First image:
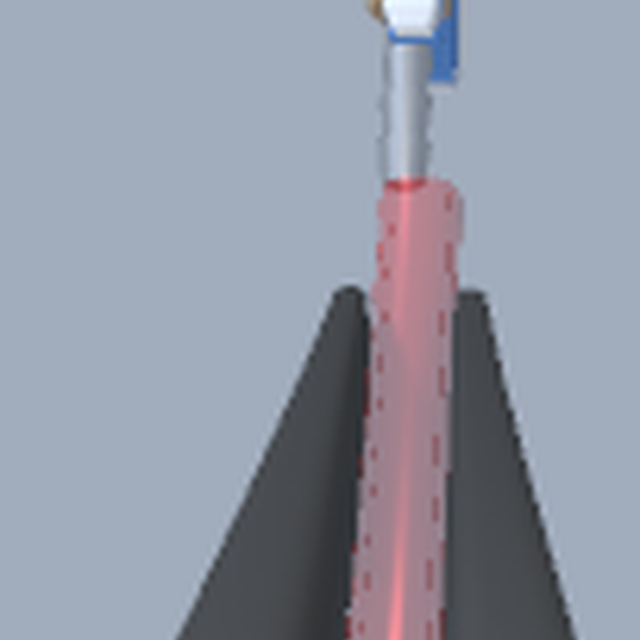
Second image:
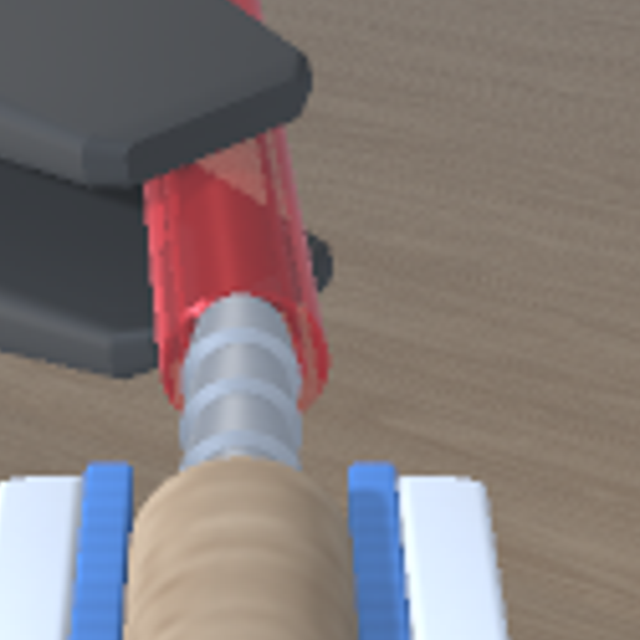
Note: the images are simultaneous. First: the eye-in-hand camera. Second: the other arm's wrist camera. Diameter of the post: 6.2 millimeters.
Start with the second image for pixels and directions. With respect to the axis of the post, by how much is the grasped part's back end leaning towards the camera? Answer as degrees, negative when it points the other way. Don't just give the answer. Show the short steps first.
Leading end at (245, 367)
20 mm back along its center line: (222, 204)
If it were straight, that would be at (244, 210)
The difference has a component of 6.3 px nearer to the camera
At about 15.37 px/mm, that's 6.3 / 15.37 = 0.4 mm
Its back end leans asin(0.4 / 20) = 1° that way, so its leading end points further from the camera
=> +1
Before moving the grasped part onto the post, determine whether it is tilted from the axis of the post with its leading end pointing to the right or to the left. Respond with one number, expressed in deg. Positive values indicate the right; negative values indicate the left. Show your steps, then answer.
Leading end at (245, 367)
20 mm back along its center line: (222, 204)
If it were straight, that would be at (244, 210)
The difference has a component of 22.5 px to the left
At about 16.89 px/mm, that's 22.5 / 16.89 = 1.3 mm
Its back end leans asin(1.3 / 20) = 4° that way, so its leading end points to the right
=> +4
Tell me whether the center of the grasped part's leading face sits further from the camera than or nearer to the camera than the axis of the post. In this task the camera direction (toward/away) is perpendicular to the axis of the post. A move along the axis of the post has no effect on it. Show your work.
The second image: leading end at (245, 367), post at (241, 335)
The first image: leading end at (422, 189), post at (403, 185)
Let g be the gap along the axis, d the offset away from the second image's camera, and s the offset to the right in the second image
s ≈ 0.2 mm
In the second image it looks -1.7 mm out along the axis: 0.45 g - 0.89 d = -1.7
In the first image it looks 0.4 mm out along the axis: 0.96 g - 0.05 d + 0.29 s = 0.4
Solving: g = 0.5 mm, d = 2.1 mm
=> Further
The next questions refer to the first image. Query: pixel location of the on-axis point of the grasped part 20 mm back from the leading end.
(411, 365)
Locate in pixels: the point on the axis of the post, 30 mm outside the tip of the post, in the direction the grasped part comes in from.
(393, 460)
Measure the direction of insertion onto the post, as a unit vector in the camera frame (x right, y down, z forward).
[0.01, -0.91, 0.40]
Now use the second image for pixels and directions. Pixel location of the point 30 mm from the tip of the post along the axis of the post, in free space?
(241, 115)
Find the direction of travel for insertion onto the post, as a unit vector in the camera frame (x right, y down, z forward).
[0.00, 0.39, -0.92]
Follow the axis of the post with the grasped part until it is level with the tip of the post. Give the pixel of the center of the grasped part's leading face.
(245, 371)
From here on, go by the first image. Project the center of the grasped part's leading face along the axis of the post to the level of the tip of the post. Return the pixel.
(422, 185)
